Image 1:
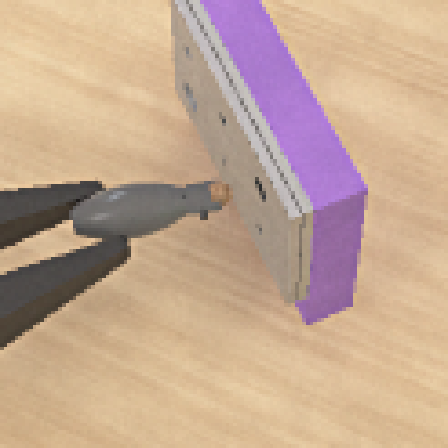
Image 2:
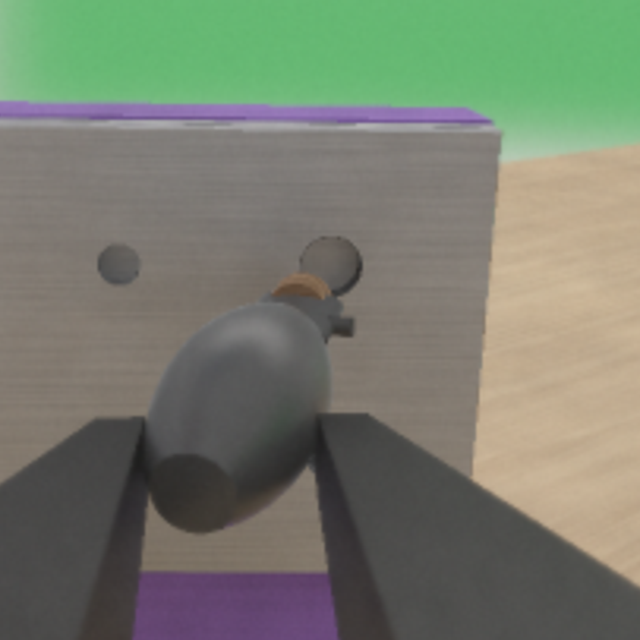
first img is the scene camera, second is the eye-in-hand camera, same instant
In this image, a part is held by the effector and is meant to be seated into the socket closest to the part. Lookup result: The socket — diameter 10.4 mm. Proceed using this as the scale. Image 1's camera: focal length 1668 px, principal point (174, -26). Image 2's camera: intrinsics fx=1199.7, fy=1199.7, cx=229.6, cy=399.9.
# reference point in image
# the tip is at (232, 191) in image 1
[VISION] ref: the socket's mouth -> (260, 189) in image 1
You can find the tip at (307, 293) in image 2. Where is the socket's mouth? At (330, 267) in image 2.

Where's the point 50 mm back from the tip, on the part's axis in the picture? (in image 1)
(110, 215)

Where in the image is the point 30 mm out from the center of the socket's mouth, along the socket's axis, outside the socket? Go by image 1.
(191, 217)

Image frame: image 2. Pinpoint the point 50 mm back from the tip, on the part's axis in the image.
(226, 435)

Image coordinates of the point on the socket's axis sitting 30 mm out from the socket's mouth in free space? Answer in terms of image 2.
(350, 313)

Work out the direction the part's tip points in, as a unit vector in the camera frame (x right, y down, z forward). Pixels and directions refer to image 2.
[0.26, -0.43, 0.86]

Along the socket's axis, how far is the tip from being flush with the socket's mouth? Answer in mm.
10 mm

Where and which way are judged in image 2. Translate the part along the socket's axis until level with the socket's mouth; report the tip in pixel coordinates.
(302, 278)

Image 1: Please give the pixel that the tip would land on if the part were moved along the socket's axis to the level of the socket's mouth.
(255, 182)

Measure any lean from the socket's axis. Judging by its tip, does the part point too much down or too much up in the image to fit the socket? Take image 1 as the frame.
down

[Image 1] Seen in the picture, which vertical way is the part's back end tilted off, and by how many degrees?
Up, 11°

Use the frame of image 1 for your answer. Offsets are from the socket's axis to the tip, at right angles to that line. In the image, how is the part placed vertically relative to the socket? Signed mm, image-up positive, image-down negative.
+3 mm

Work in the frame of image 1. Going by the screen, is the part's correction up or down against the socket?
The correction is down on the screen.

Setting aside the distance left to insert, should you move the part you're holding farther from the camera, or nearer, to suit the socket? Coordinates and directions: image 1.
Nearer

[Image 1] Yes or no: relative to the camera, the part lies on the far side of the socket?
Yes

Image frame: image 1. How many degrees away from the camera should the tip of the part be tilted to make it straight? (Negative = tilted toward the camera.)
14°
